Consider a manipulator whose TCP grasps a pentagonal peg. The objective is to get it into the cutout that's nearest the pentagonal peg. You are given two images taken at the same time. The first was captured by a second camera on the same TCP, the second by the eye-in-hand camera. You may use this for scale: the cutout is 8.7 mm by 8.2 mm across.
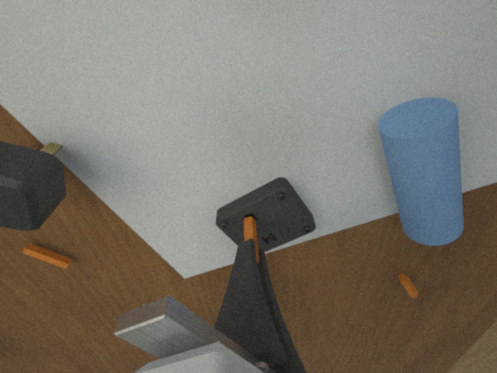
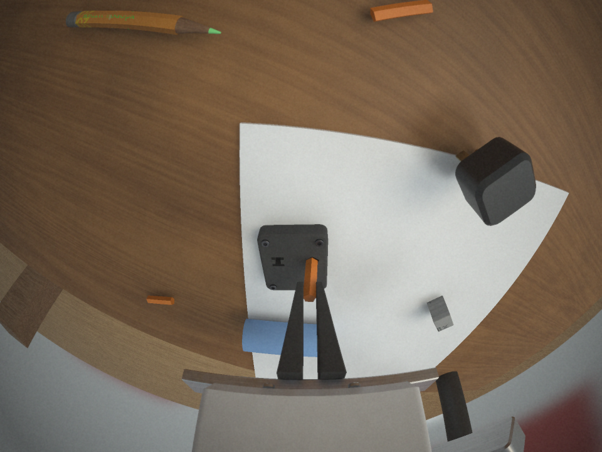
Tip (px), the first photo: (249, 220)
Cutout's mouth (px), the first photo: (250, 218)
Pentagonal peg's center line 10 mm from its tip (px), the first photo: (250, 233)
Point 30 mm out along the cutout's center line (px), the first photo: (251, 258)
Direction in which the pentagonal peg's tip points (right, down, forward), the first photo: [-0.04, -0.63, 0.78]
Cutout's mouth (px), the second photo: (312, 261)
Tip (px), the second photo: (311, 261)
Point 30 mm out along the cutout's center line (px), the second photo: (312, 298)
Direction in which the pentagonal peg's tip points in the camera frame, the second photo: [0.06, -0.59, 0.81]
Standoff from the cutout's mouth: 1.2 mm
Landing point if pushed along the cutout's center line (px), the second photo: (311, 260)
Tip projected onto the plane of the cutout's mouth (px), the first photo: (249, 219)
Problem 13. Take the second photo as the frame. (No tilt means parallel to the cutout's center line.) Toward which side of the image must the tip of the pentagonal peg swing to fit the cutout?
Left
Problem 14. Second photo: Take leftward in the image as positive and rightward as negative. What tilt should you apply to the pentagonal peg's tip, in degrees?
3°
